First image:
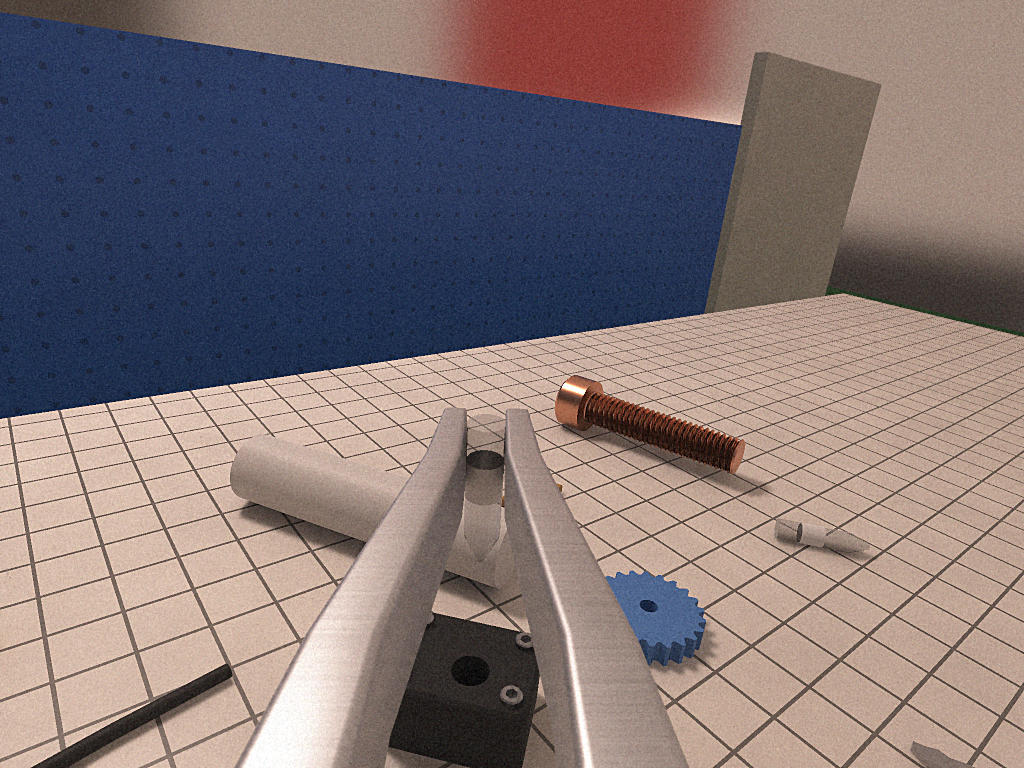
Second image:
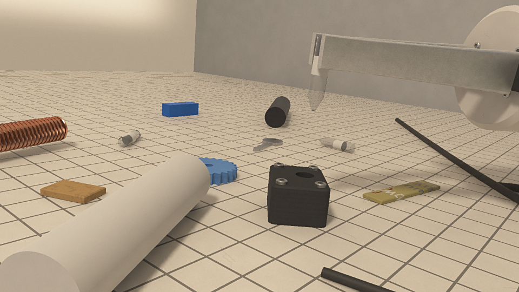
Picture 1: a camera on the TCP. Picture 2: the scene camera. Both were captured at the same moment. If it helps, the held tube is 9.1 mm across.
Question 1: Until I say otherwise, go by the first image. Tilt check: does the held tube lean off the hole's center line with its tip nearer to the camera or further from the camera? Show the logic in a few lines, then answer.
Tip at (480, 559)
30 mm back along its center line: (485, 459)
If it were straight, that would be at (489, 456)
The difference has a component of 3.1 px nearer to the camera
At about 1.95 px/mm, that's 3.1 / 1.95 = 1.6 mm
Its top leans asin(1.6 / 30) = 3° that way, so its tip points further from the camera
So: Further
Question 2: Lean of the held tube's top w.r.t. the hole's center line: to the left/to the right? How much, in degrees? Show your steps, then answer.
Tip at (480, 559)
30 mm back along its center line: (485, 459)
If it were straight, that would be at (489, 456)
The difference has a component of 4.2 px to the left
At about 4.16 px/mm, that's 4.2 / 4.16 = 1.0 mm
Its top leans asin(1.0 / 30) = 2° that way, so its tip points to the right
So: Left, 2°
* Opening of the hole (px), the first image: (470, 670)
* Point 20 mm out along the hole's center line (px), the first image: (475, 613)
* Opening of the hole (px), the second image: (304, 174)
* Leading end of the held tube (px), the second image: (313, 110)
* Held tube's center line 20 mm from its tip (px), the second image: (319, 74)
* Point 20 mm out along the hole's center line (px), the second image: (308, 141)
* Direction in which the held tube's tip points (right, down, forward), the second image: [-0.14, 0.96, 0.26]
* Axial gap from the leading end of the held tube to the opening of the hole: 37.8 mm
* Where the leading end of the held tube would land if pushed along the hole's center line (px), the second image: (305, 174)
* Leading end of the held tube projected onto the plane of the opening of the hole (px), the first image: (470, 672)
